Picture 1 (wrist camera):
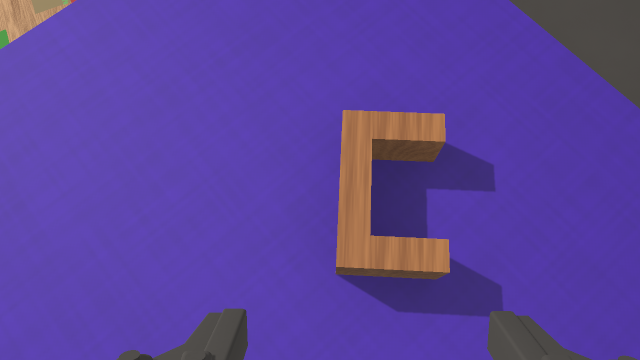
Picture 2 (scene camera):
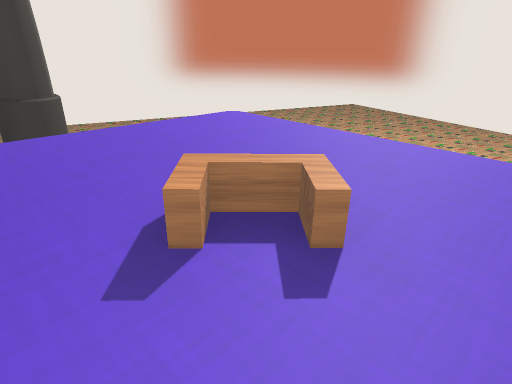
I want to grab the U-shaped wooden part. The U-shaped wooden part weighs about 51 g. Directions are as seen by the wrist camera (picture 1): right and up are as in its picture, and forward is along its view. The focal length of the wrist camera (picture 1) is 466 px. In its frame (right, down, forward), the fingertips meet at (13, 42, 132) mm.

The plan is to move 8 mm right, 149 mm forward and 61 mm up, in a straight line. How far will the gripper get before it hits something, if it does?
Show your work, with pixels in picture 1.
Path of the gripper's tip: (366, 329) to (355, 148)
Height above the table: 124 mm to 1 mm
After 142 mm, a finger hits the U-shaped wooden part at (427, 148).
Answer: About 142 mm

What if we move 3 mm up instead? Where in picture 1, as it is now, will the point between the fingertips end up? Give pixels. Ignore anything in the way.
(366, 316)

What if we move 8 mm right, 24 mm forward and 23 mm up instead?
(382, 238)

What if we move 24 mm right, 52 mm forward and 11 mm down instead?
(413, 314)

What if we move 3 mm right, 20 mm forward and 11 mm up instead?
(369, 277)

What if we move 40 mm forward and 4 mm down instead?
(355, 304)

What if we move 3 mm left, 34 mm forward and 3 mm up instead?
(348, 288)

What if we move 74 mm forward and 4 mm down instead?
(350, 284)

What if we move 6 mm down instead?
(366, 352)
